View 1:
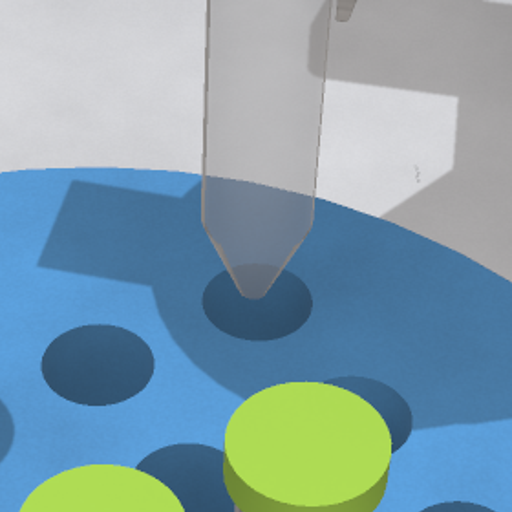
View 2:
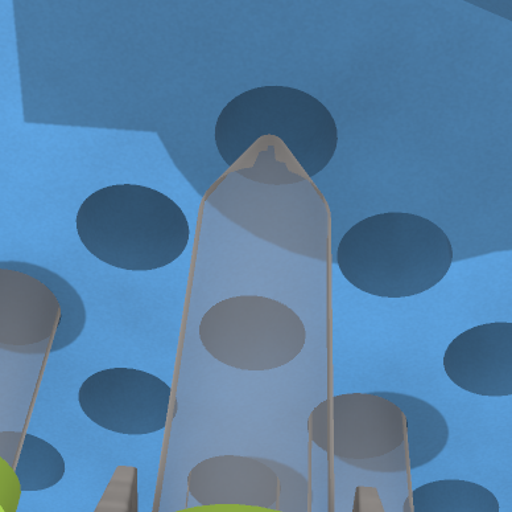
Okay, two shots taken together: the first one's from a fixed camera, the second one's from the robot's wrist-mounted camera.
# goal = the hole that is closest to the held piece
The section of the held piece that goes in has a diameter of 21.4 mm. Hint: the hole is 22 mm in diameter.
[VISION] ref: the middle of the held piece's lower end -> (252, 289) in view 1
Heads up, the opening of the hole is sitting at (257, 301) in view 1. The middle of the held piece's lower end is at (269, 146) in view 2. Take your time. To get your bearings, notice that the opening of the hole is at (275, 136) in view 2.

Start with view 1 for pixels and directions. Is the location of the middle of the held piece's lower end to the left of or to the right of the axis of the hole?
left

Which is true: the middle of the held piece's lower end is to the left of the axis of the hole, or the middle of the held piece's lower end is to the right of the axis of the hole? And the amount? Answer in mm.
left, 1.0 mm

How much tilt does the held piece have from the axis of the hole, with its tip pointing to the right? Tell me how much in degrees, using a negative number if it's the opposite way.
0

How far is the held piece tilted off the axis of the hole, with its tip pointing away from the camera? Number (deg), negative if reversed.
0

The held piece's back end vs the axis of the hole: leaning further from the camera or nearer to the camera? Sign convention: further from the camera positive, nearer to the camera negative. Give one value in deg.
0

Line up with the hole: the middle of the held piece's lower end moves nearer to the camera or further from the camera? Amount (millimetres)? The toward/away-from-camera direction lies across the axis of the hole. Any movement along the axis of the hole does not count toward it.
nearer, 0.1 mm

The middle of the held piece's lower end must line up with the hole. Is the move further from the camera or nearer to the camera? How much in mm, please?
nearer, 0.1 mm
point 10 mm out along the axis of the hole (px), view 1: (259, 264)
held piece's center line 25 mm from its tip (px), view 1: (258, 192)
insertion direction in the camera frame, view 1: [0.01, 0.62, 0.78]
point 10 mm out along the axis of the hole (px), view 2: (273, 171)
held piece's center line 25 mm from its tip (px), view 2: (262, 243)
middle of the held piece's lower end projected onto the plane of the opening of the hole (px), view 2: (270, 136)
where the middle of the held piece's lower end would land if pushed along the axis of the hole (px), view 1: (252, 300)

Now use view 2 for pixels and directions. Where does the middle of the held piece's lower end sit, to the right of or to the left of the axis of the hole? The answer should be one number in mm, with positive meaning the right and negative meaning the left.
-1.0

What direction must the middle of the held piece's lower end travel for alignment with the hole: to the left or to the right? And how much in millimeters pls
right, 1.0 mm
